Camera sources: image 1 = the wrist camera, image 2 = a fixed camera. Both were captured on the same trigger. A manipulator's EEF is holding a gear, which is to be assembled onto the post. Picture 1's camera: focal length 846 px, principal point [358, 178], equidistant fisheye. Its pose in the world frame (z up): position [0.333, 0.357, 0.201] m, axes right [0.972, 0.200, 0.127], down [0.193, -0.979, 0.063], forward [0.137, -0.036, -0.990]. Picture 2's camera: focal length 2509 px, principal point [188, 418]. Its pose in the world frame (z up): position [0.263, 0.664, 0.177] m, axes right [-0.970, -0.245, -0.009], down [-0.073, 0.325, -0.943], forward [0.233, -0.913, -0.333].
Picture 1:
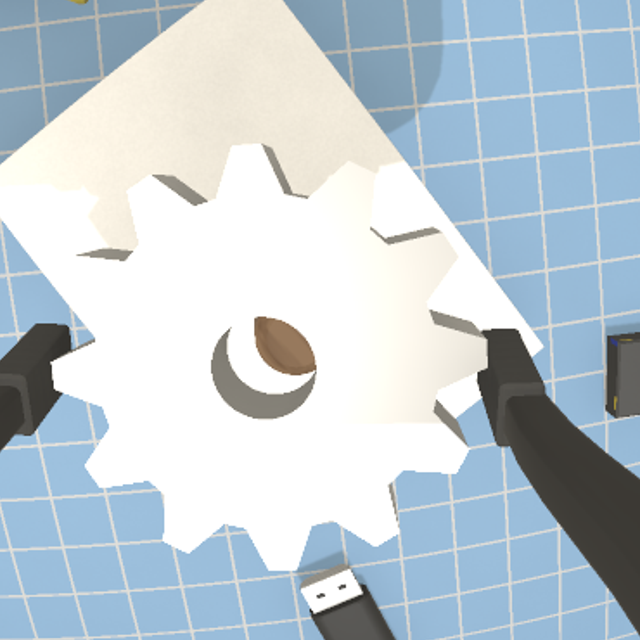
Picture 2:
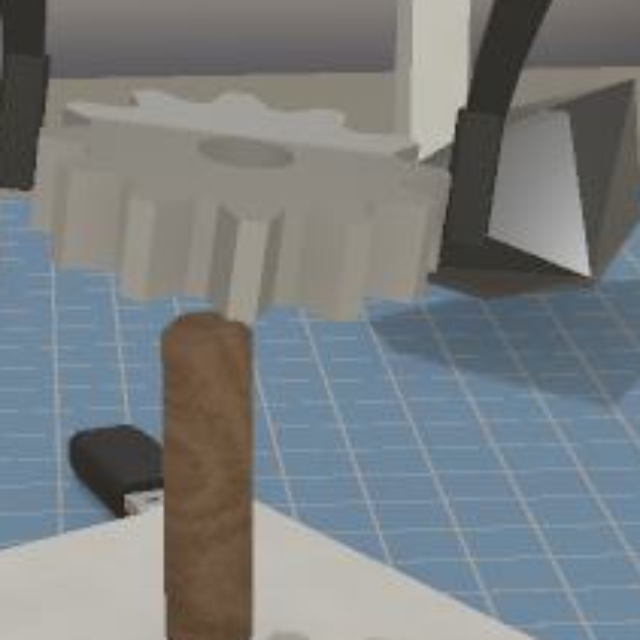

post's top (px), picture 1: [296, 339]
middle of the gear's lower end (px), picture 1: [273, 348]
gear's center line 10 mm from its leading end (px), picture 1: [266, 362]
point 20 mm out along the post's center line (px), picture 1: [304, 375]
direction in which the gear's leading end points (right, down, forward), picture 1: [0.00, 0.01, 1.00]
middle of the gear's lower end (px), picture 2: [233, 245]
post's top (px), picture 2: [206, 320]
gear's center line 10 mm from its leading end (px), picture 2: [242, 179]
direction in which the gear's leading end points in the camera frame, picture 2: [-0.11, 0.91, 0.40]
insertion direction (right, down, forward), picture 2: [0.01, 0.94, 0.33]
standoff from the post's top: 11.8 mm
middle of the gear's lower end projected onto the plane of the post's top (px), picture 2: [233, 324]
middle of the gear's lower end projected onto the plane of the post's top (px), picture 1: [271, 329]
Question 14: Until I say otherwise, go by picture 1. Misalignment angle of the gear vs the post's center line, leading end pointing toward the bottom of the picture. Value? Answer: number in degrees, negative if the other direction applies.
4.0
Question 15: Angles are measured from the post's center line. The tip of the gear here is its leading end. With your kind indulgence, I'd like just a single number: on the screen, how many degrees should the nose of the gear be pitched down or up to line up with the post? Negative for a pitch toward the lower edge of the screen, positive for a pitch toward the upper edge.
+4.0°
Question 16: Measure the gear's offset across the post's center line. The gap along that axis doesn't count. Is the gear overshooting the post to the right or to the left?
left
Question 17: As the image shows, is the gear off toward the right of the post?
No
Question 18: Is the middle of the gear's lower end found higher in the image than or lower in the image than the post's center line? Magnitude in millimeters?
1.7 mm higher
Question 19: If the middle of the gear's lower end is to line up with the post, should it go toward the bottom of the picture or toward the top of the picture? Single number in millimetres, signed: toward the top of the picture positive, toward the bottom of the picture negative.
-1.7
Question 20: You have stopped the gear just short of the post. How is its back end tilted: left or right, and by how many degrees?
Left, 7.3°
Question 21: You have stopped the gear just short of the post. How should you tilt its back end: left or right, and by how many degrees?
Right, 7.3°
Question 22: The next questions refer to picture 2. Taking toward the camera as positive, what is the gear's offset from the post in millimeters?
1.9 mm
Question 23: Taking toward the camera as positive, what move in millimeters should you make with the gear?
-1.9 mm
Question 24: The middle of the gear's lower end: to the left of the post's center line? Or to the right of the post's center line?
right
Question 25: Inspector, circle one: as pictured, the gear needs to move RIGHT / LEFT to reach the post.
Left
